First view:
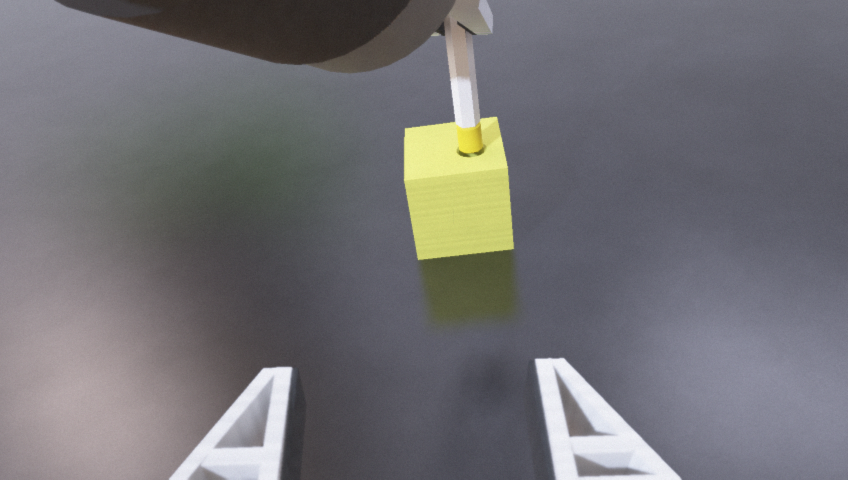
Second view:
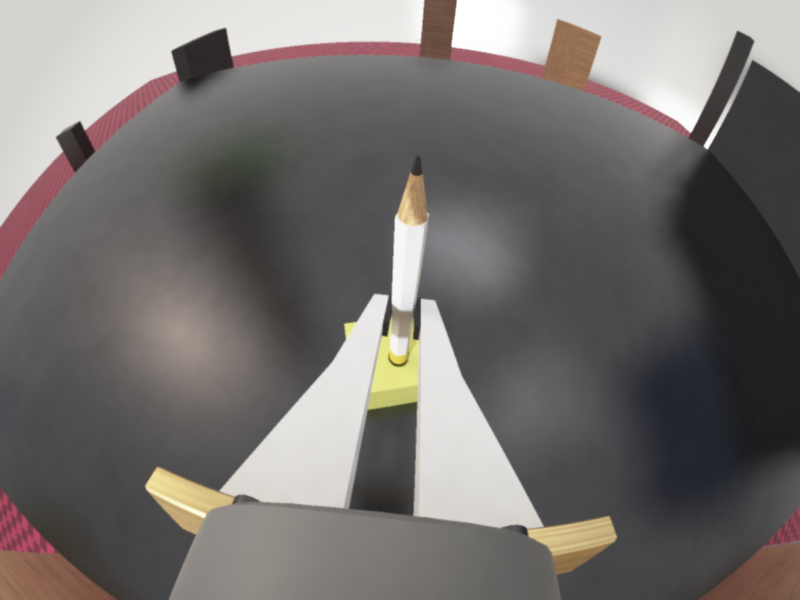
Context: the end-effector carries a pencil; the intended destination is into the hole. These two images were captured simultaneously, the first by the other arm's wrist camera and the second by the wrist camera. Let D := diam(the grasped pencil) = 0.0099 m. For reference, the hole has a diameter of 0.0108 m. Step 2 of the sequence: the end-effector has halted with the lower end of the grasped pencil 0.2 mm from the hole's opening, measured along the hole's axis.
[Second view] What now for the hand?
It's lined up and straight, so push it straight in.
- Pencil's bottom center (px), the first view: (471, 148)
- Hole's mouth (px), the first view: (471, 149)
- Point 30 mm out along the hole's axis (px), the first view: (464, 82)
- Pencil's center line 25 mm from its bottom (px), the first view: (465, 93)
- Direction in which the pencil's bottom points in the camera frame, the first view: [0.15, 0.80, 0.59]
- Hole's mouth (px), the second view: (399, 356)
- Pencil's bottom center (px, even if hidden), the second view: (398, 356)
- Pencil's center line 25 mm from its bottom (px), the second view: (400, 337)
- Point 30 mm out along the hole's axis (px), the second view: (401, 333)
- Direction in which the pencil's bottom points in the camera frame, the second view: [-0.04, 0.54, 0.84]
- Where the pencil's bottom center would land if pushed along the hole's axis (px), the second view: (398, 356)
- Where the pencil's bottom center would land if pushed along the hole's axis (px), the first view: (471, 149)
